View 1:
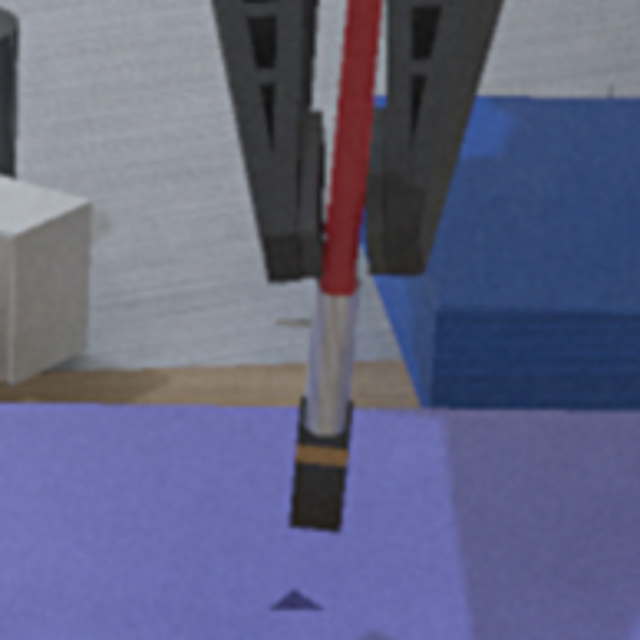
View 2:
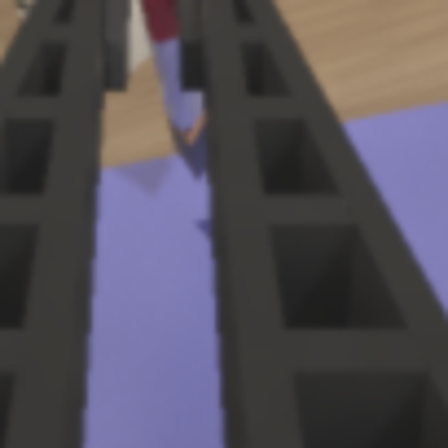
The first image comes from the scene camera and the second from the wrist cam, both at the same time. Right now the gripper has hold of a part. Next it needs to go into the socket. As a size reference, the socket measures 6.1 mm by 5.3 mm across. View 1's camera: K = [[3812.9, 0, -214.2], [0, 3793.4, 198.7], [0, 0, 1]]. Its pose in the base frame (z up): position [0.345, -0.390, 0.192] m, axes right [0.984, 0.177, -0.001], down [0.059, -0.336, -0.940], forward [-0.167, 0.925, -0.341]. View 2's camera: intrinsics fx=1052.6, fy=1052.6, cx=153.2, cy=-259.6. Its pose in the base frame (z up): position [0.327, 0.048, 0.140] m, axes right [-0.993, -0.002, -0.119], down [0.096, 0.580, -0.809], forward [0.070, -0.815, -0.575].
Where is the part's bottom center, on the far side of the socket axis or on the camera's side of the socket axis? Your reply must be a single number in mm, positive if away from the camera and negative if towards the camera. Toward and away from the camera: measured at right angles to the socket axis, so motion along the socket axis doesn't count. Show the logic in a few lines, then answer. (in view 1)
View 1: bottom at (315, 524), socket at (296, 603)
View 2: bottom at (197, 159), socket at (219, 230)
Let g be the gap along the axis, d the offset away from view 1's camera, and s the offset to the right in view 1
s ≈ 1.5 mm
In view 1 it looks 8.2 mm out along the axis: 0.9 g + 0.44 d = 8.2
In view 2 it looks 8.0 mm out along the axis: 0.5 g - 0.87 d + 0.06 s = 8.0
Solving: g = 10.6 mm, d = -3.0 mm
So: -3.0
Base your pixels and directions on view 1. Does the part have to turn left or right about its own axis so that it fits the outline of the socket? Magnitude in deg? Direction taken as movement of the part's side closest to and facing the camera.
right, 8 degrees
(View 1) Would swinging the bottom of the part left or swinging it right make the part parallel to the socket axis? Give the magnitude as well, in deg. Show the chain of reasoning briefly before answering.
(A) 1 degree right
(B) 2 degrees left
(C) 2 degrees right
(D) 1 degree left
Bottom at (315, 524)
50 mm back along its center line: (358, 69)
If it were straight, that would be at (338, 67)
The difference has a component of 20.0 px right
At about 10.21 px/mm, that's 20.0 / 10.21 = 2.0 mm
Its top leans asin(2.0 / 50) = 2° that way, so its bottom points left
So: C
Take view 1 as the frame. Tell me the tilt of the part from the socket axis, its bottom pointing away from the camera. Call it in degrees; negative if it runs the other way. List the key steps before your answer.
Bottom at (315, 524)
50 mm back along its center line: (358, 69)
If it were straight, that would be at (338, 67)
The difference has a component of 0.9 px towards the camera
At about 3.07 px/mm, that's 0.9 / 3.07 = 0.3 mm
Its top leans asin(0.3 / 50) = 0° that way
So: 0
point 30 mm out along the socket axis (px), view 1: (309, 340)
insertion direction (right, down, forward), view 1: [0.00, 0.94, 0.34]
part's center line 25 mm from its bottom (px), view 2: (166, 23)
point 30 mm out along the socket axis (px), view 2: (196, 78)
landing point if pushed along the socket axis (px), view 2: (205, 208)
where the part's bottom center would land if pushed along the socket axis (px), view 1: (310, 616)
